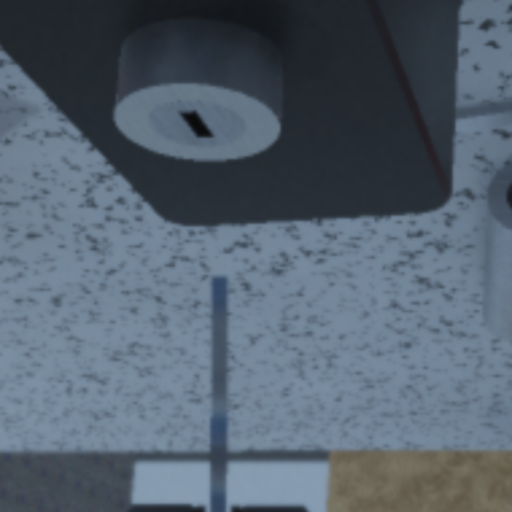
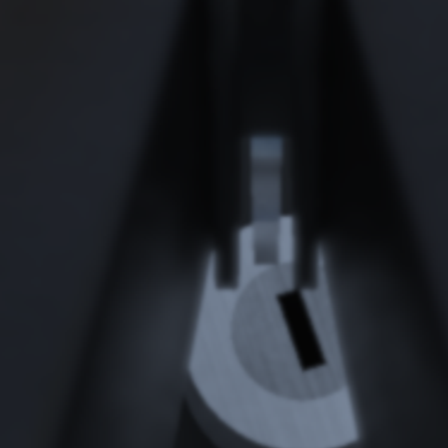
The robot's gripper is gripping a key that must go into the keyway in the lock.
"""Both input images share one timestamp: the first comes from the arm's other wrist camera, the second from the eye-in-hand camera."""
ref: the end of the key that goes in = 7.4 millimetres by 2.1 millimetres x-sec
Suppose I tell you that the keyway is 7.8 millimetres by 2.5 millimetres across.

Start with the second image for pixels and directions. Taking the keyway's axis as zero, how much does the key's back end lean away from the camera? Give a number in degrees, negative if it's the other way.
+3

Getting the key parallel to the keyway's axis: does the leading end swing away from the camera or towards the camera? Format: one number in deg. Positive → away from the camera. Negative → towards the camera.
+3

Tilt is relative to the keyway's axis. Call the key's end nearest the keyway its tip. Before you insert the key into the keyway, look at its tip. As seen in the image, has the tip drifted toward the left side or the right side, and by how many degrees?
The right side, 5 degrees

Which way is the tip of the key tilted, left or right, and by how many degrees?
Right, 5 degrees

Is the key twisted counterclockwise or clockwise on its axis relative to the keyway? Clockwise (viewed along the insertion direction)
clockwise

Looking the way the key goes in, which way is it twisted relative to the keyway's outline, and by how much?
Clockwise, 19°

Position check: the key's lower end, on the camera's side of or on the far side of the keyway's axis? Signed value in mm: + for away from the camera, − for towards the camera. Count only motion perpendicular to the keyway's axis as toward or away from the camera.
-1.8

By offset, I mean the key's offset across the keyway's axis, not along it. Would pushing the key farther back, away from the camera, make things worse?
No
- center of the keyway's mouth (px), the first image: [197, 124]
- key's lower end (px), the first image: [220, 278]
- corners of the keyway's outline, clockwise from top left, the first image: [178, 112], [195, 110], [214, 136], [198, 137]
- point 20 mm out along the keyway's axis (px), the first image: [184, 263]
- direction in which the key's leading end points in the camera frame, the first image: [0.01, -0.99, 0.15]
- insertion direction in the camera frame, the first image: [0.09, -0.97, 0.22]
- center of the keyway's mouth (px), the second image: [301, 329]
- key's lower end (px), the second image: [266, 251]
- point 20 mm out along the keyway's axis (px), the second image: [322, 254]
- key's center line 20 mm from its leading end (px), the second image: [266, 135]
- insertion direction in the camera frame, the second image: [-0.07, 0.55, 0.83]
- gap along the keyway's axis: 22.0 mm
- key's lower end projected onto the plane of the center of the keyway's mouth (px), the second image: [249, 335]
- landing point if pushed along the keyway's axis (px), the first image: [233, 124]

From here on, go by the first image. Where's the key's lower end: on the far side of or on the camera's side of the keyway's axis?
camera's side

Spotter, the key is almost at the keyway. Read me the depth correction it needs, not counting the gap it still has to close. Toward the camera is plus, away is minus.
-0.9 mm

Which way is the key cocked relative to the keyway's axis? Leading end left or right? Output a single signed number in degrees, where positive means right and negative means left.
-4

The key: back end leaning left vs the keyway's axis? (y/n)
no
